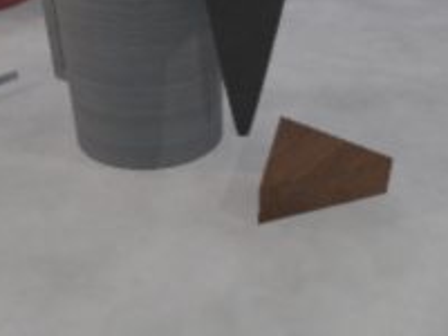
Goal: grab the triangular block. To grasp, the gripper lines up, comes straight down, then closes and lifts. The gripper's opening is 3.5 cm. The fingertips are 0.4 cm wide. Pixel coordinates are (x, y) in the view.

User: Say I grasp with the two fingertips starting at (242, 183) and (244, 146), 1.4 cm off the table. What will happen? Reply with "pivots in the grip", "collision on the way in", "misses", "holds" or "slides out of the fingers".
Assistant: misses
